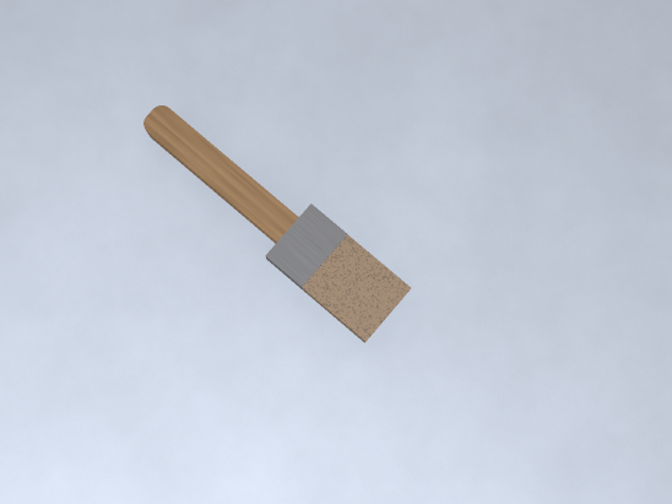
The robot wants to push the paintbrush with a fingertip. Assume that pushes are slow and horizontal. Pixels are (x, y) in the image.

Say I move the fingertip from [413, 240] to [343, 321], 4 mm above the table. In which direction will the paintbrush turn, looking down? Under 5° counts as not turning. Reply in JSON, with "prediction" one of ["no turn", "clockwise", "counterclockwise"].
{"prediction": "clockwise"}
